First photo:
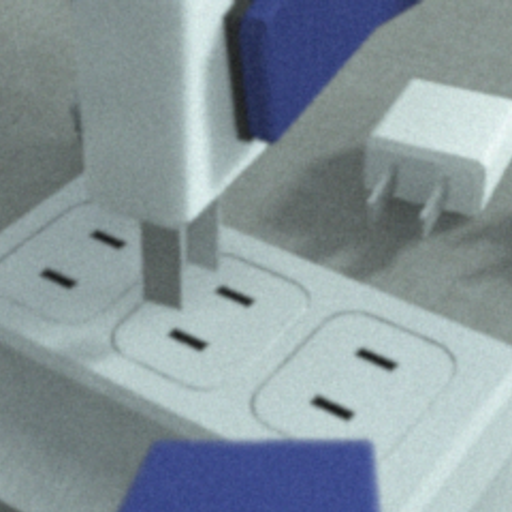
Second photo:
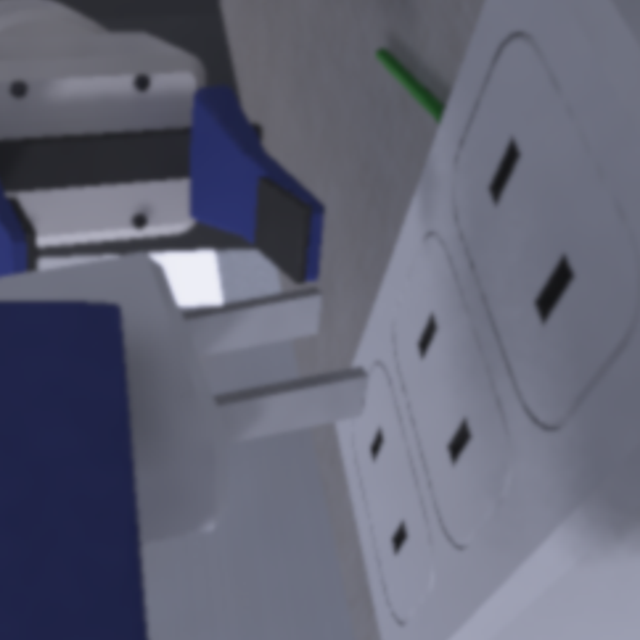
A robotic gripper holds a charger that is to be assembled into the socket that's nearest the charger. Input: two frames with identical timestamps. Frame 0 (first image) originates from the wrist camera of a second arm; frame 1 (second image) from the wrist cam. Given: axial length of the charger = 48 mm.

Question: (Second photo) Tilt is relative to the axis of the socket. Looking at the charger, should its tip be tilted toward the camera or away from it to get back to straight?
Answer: toward
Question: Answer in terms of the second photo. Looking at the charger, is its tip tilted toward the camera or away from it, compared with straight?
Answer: away
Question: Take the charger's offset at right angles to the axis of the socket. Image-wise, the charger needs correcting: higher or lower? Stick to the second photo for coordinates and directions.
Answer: Lower
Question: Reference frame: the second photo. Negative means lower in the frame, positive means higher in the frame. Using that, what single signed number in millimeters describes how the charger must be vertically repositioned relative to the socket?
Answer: -5 mm
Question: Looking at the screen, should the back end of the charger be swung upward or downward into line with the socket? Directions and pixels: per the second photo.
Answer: upward
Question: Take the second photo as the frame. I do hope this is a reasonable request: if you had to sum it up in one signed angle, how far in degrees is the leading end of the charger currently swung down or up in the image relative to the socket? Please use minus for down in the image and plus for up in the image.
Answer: +8°
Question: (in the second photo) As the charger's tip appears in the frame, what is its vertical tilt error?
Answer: Tip tilted up
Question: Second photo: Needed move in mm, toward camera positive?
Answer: 2 mm
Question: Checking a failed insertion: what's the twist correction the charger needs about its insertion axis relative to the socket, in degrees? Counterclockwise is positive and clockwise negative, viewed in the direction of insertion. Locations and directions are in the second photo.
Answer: -13°
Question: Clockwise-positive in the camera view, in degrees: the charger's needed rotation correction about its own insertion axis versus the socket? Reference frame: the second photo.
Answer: 13°
